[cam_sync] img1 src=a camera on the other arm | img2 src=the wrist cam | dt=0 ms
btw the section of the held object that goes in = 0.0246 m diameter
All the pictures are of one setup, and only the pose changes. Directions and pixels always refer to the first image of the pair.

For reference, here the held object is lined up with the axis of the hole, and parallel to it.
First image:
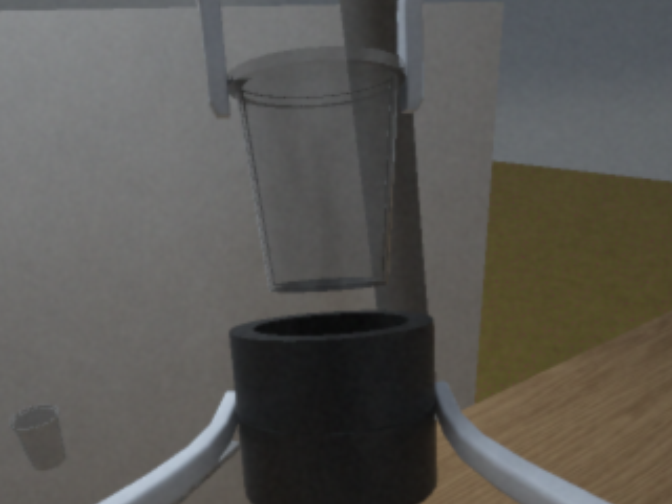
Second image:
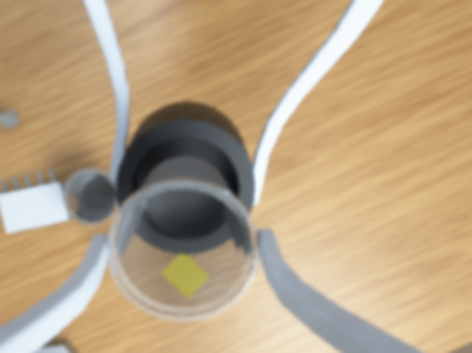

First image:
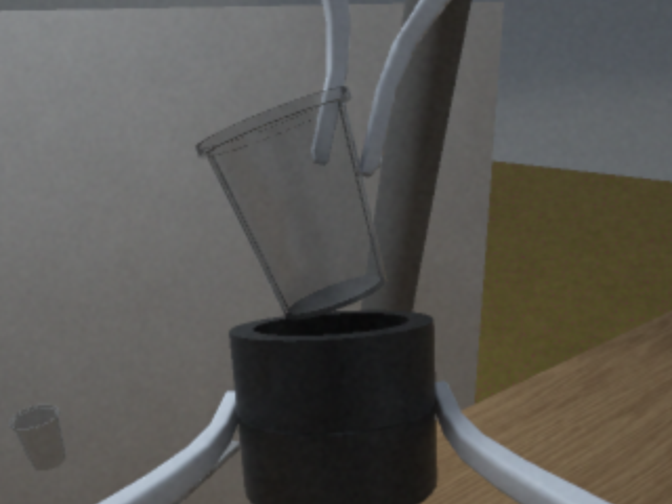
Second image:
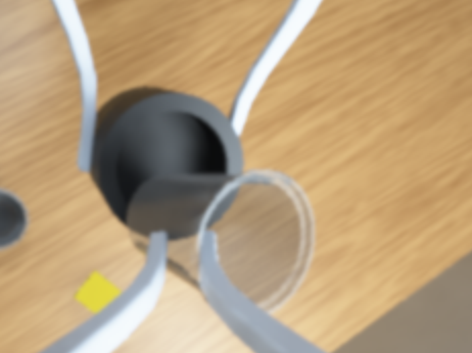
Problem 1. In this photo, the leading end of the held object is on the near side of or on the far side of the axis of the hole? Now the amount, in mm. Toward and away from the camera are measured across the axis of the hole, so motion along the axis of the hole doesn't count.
13.0 mm to the far side

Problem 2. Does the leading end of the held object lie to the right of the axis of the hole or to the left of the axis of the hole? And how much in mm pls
1.4 mm right

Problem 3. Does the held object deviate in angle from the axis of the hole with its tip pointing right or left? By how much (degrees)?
16.3 deg right
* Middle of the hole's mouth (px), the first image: (330, 323)
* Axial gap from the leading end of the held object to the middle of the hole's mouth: 4.0 mm
